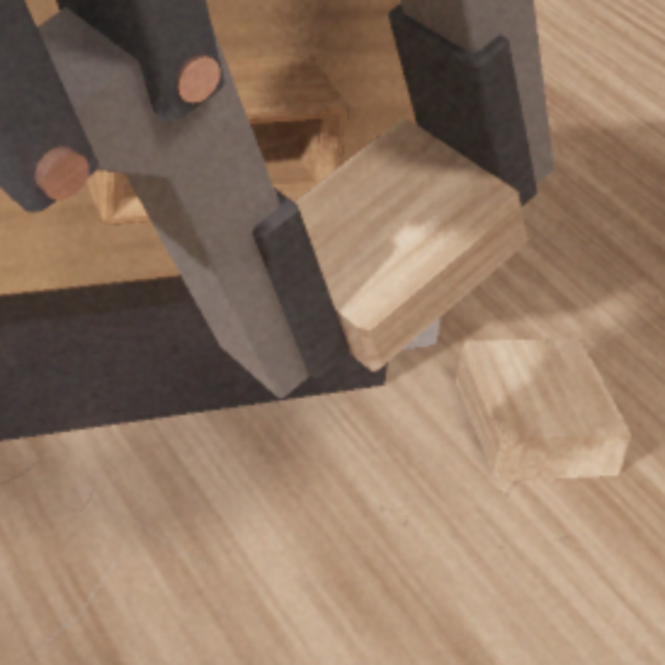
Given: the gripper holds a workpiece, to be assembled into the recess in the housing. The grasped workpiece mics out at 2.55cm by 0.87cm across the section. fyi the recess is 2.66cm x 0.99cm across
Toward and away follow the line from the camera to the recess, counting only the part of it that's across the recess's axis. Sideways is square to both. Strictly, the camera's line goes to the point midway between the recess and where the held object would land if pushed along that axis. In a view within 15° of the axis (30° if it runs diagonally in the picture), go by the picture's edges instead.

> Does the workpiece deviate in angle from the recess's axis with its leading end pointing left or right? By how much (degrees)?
16 degrees left
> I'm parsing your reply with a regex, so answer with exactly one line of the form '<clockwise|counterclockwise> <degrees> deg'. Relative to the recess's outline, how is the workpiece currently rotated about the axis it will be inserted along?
counterclockwise 25 deg
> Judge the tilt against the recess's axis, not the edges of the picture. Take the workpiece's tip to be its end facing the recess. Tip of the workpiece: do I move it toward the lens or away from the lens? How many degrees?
Away from the lens, 11°
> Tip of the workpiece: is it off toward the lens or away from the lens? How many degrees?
Toward the lens, 11°
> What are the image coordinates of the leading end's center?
(331, 196)
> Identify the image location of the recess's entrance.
(228, 164)
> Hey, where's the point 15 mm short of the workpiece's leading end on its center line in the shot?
(410, 255)
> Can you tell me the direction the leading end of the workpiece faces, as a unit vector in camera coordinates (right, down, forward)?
[-0.65, -0.46, 0.60]
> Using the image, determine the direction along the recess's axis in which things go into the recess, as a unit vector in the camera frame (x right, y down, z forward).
[-0.37, -0.51, 0.77]
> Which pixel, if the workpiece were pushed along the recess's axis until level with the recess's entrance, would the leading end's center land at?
(292, 137)
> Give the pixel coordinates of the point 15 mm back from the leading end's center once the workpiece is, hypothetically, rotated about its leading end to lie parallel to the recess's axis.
(374, 262)
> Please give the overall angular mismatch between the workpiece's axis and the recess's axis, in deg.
20
